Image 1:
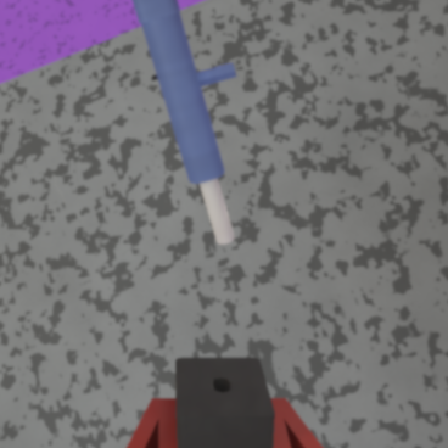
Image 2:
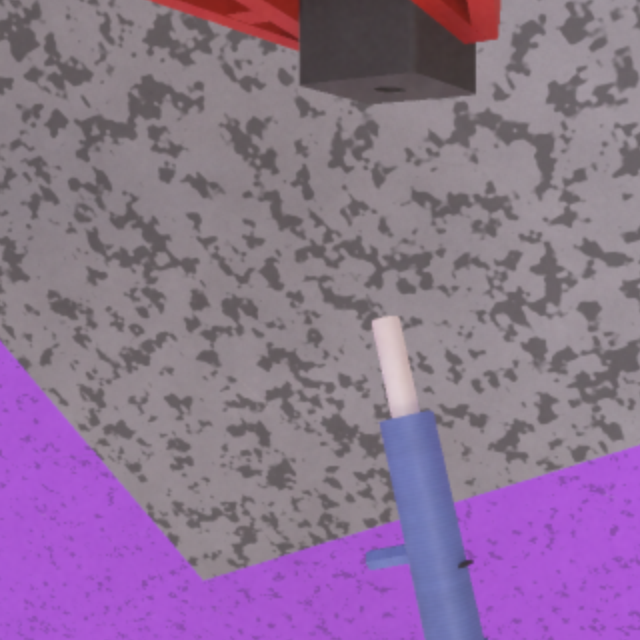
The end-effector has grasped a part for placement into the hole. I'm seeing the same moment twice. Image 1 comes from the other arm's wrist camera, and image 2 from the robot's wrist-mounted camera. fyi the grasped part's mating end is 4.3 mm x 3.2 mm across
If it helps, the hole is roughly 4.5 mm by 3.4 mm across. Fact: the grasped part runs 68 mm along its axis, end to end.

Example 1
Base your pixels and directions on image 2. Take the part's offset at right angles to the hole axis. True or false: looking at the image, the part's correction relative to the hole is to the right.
True

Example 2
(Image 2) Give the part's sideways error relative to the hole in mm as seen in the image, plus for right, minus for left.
-1 mm

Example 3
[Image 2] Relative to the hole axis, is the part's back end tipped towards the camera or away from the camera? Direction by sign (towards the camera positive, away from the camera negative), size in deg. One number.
+12

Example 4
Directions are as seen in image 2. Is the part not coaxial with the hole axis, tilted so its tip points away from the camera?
Yes

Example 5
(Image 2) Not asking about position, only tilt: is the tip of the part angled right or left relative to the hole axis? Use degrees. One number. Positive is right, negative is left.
-12

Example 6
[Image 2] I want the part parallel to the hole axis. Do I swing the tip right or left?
Right

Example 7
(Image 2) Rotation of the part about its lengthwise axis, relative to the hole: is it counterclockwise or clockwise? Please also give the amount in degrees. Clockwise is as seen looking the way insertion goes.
Clockwise, 4°

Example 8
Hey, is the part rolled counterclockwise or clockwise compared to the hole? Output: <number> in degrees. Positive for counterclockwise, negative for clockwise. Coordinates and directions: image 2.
-4

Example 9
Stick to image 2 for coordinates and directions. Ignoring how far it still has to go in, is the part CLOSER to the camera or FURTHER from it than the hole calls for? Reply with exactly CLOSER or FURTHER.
CLOSER
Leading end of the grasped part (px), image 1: (225, 238)
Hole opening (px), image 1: (221, 384)
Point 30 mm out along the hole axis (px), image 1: (225, 235)
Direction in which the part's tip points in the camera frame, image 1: [0.29, 0.92, 0.26]
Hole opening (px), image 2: (390, 90)
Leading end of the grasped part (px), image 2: (385, 319)
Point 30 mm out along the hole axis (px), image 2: (390, 318)
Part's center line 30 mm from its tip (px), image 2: (436, 556)
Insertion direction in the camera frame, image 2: [0.00, -1.00, 0.02]
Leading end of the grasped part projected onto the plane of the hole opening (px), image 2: (385, 88)
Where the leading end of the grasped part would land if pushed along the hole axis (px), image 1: (222, 389)

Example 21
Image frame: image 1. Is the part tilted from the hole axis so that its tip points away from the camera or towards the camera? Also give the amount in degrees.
Away, 7°
